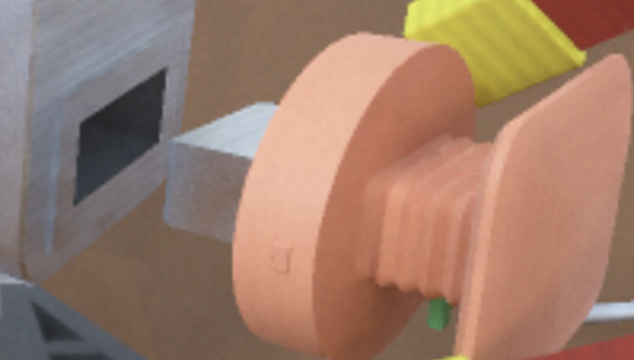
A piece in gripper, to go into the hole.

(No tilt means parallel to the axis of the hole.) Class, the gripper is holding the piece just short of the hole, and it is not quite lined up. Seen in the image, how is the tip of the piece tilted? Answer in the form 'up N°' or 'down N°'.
down 3°
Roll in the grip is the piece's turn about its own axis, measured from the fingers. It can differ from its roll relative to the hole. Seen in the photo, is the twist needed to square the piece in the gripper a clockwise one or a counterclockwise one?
It's a counterclockwise twist.
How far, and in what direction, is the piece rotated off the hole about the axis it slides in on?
6 degrees clockwise
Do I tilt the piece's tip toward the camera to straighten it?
Yes.
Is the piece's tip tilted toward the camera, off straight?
No.
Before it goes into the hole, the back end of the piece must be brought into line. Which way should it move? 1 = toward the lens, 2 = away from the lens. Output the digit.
2
